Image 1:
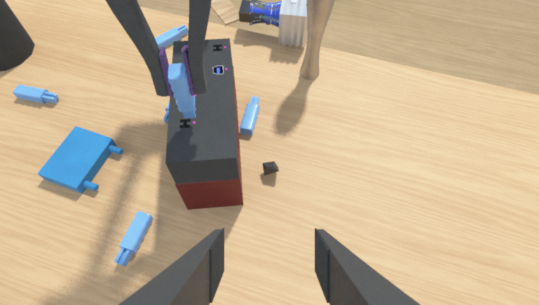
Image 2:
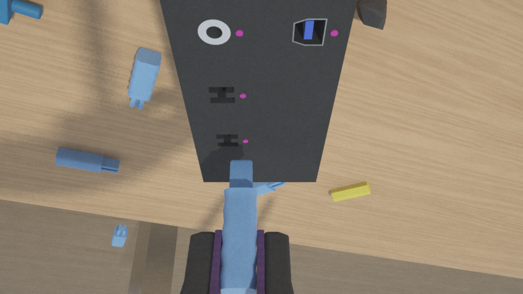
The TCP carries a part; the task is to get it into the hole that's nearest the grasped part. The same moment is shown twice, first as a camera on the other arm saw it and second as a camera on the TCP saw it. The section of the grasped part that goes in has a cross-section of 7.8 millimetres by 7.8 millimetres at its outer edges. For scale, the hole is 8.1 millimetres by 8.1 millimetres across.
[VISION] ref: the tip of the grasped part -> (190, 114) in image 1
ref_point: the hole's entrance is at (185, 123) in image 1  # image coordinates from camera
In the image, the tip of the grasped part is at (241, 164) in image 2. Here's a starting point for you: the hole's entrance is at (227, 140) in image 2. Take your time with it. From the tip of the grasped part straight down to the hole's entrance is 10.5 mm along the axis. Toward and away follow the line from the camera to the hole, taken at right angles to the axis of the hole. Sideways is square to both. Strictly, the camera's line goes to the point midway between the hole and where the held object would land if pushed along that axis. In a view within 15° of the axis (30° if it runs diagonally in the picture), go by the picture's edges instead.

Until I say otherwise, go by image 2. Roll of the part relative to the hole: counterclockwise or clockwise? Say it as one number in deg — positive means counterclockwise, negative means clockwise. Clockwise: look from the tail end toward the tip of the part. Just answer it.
0.0

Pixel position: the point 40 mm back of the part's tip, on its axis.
(238, 276)

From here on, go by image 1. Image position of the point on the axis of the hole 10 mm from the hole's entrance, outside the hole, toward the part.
(182, 115)

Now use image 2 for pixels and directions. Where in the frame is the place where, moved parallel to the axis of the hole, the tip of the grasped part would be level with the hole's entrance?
(242, 140)

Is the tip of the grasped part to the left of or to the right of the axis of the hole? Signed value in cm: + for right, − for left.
+0.57

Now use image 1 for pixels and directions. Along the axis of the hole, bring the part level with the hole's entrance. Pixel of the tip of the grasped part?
(192, 122)

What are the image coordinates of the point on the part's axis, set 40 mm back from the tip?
(178, 76)

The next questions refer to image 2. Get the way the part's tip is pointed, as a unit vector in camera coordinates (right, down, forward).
[0.00, -0.86, 0.52]

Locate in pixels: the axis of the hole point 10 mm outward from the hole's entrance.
(226, 163)

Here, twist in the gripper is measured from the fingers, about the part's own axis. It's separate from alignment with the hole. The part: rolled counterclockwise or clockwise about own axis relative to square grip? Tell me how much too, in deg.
0.0 degrees

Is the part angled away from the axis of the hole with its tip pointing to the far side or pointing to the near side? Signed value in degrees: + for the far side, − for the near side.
-1.7

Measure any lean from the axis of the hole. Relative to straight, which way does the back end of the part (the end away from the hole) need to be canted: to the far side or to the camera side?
Camera side
